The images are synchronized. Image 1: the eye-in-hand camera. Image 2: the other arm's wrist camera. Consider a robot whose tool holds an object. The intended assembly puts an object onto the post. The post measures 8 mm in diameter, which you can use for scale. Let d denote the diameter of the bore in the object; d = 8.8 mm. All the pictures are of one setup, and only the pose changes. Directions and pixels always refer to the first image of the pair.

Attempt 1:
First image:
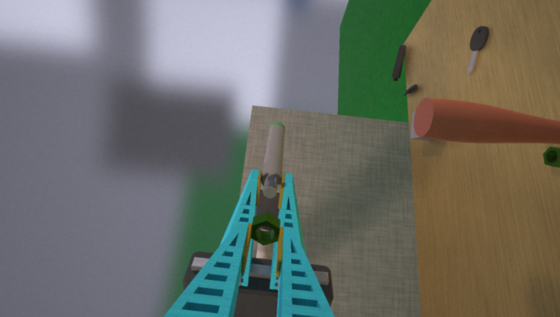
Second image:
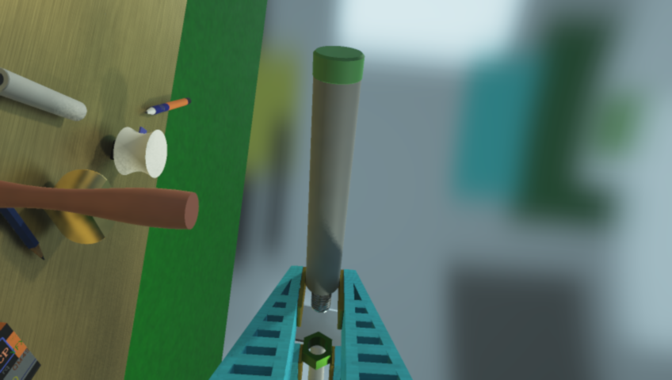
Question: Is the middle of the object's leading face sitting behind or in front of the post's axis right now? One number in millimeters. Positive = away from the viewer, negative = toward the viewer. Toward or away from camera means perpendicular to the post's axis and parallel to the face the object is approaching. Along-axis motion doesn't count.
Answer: -1
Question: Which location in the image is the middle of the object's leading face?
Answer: (266, 223)
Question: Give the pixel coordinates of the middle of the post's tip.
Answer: (269, 192)
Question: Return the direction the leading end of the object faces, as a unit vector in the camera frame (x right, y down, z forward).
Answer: [0.04, -0.44, 0.90]
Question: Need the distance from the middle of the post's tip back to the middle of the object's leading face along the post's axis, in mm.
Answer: 29 mm

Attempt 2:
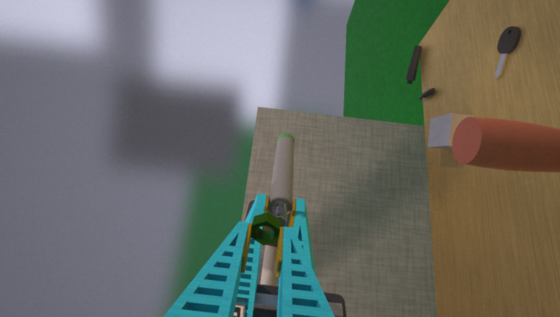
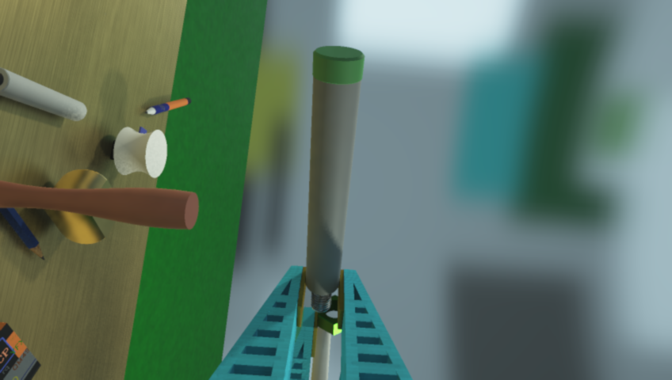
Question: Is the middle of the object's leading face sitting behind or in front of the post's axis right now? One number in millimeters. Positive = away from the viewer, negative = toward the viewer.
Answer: 0
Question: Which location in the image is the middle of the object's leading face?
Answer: (266, 223)
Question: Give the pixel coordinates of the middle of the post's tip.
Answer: (278, 223)
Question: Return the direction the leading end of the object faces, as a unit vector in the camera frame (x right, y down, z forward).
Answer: [0.09, -0.46, 0.88]
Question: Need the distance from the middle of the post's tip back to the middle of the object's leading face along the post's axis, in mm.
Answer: 2 mm

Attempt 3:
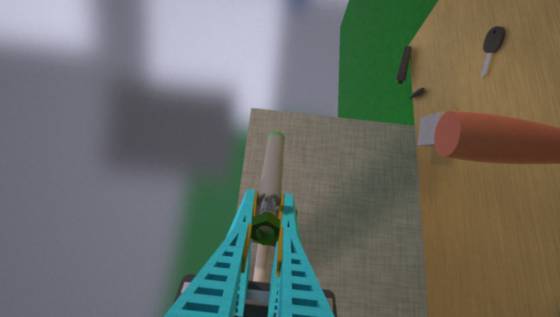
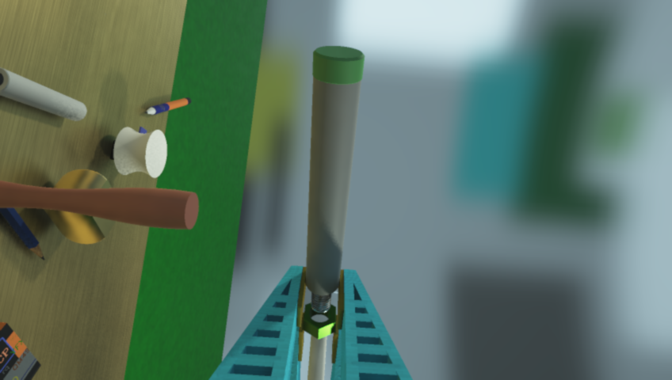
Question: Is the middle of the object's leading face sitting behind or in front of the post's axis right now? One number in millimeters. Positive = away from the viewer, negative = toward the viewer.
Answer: 0
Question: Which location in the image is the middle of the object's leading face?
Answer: (266, 223)
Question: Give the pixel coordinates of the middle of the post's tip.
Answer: (267, 217)
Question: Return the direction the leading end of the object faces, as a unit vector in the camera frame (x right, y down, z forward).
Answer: [0.04, -0.44, 0.90]
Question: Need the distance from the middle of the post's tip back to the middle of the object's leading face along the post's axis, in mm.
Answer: 5 mm
